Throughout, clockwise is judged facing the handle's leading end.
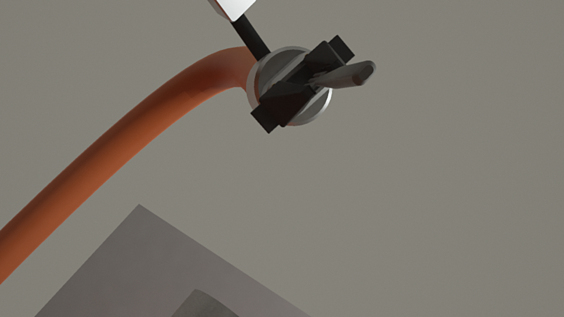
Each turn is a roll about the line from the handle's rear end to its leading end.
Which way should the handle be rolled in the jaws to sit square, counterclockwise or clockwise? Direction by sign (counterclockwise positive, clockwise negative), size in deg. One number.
-4
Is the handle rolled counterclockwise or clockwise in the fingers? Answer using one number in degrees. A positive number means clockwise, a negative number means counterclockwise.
-4
